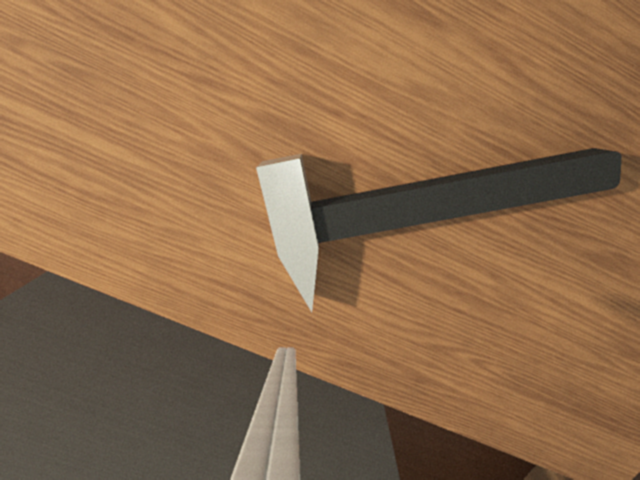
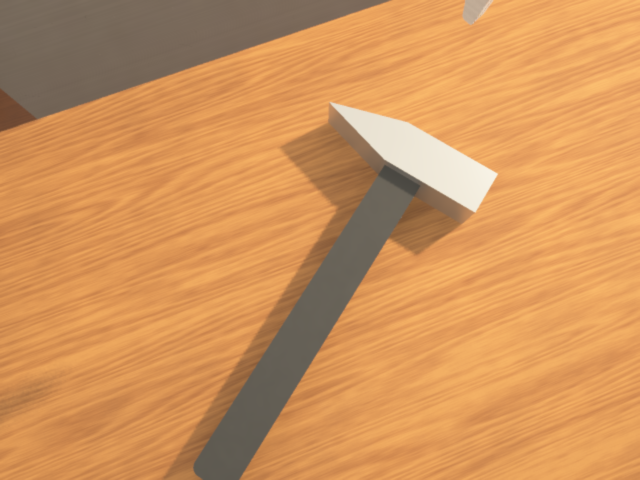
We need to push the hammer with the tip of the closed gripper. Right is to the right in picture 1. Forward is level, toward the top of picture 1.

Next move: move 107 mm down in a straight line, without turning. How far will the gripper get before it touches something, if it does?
All the way
